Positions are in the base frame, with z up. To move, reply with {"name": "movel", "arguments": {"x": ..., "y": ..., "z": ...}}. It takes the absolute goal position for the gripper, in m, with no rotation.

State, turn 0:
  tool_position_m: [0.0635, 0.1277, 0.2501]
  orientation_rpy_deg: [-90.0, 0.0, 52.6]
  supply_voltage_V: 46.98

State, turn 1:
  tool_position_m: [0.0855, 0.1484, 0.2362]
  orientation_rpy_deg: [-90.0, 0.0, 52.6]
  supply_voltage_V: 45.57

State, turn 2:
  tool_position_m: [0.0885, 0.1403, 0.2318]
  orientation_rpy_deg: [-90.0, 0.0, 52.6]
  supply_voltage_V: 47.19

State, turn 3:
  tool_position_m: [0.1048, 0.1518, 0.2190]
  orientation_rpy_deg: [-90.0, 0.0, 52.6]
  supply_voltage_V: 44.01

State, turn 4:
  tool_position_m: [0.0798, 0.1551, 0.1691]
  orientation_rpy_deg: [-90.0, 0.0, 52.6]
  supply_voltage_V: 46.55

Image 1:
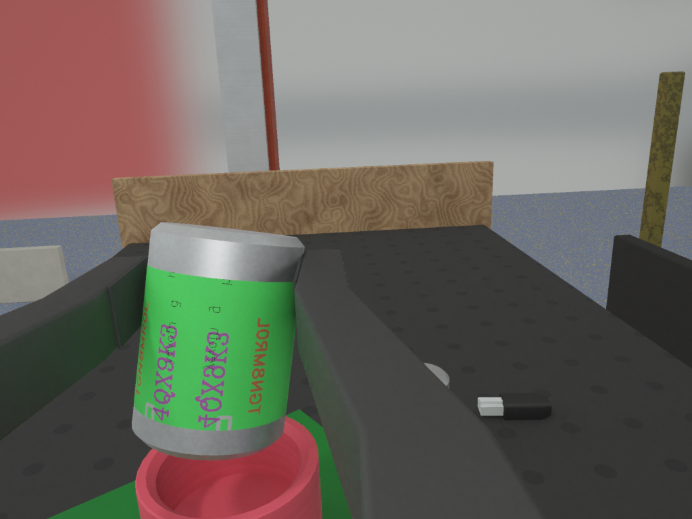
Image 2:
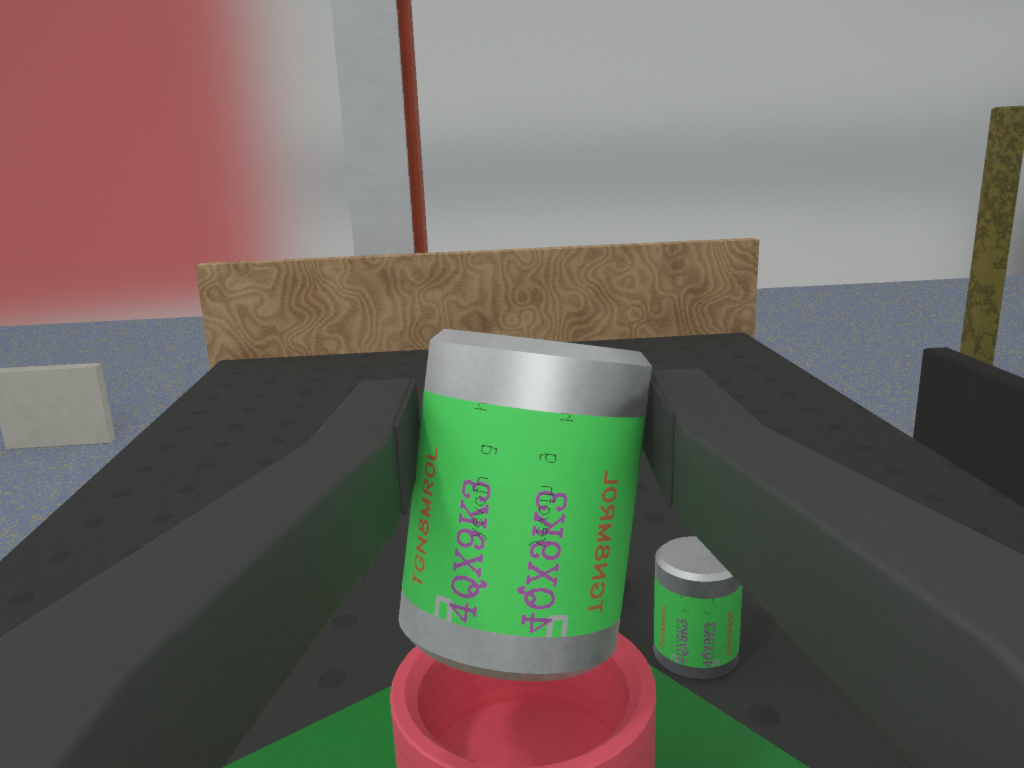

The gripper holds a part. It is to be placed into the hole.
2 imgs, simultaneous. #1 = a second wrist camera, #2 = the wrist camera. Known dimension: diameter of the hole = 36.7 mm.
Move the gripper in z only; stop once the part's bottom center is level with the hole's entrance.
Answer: {"name": "movel", "arguments": {"x": 0.0798, "y": 0.1551, "z": 0.1568}}
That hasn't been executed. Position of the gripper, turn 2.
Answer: [0.0885, 0.1403, 0.2318]
